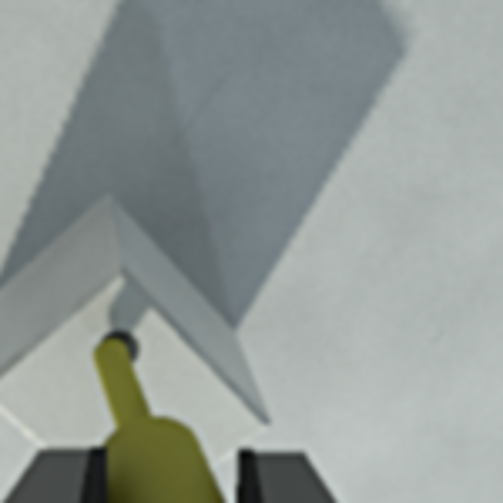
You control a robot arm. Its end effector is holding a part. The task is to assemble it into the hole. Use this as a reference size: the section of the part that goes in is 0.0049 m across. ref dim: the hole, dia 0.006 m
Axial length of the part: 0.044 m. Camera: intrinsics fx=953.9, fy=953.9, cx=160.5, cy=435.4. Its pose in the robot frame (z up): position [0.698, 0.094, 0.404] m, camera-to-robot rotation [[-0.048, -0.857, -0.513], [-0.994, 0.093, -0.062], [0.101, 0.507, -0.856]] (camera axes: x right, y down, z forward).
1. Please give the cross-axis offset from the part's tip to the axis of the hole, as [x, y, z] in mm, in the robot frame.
[-0.8, -1.5, 0.0]
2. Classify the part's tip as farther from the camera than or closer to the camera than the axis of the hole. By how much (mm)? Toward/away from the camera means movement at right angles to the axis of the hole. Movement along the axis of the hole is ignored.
Closer, 0.9 mm
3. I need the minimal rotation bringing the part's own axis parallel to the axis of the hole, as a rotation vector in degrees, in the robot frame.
[-7, 4, 0]
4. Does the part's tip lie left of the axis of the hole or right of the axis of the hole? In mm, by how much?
Left, 1.4 mm
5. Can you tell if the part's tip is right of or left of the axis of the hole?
Left
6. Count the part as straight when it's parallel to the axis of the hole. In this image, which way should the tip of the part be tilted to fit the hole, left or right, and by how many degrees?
Right, 6 degrees
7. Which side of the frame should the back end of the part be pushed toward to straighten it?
Left
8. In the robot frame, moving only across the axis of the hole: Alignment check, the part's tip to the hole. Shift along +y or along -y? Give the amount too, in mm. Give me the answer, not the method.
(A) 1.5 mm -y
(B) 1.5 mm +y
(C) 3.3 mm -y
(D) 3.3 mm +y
A
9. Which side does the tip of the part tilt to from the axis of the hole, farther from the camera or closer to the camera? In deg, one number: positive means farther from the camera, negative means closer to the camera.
-4
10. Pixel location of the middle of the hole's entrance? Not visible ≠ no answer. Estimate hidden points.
(119, 349)
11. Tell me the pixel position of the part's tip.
(109, 353)
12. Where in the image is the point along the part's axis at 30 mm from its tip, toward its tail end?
(155, 482)
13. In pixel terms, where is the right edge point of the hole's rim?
(140, 346)
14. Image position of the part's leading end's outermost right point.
(126, 350)
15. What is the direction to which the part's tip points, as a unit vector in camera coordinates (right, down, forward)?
[-0.22, -0.55, 0.81]
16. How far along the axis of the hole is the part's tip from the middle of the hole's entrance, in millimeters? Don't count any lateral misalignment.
2.5 mm
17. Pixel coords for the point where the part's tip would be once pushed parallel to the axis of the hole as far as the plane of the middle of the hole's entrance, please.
(108, 345)
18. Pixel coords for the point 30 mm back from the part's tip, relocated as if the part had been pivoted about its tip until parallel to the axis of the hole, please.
(123, 470)
